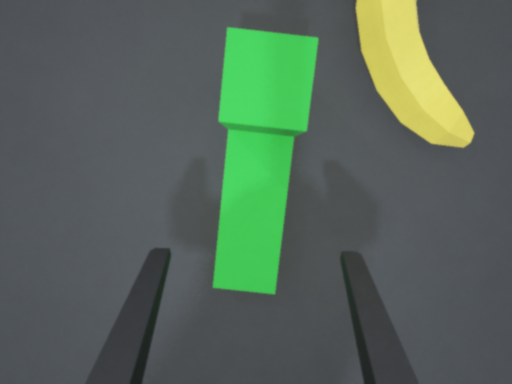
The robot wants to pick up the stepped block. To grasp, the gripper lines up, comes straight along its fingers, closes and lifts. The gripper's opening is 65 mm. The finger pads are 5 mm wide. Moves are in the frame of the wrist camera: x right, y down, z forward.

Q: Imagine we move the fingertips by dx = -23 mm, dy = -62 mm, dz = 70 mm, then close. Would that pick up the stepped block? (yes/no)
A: no

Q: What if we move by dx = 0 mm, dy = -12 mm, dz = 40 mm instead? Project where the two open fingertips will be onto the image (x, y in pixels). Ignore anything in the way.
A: (191, 212) and (320, 214)

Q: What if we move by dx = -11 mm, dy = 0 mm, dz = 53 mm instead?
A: (175, 233) and (295, 235)

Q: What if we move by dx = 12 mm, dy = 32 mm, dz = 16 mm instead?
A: (208, 318) and (359, 321)
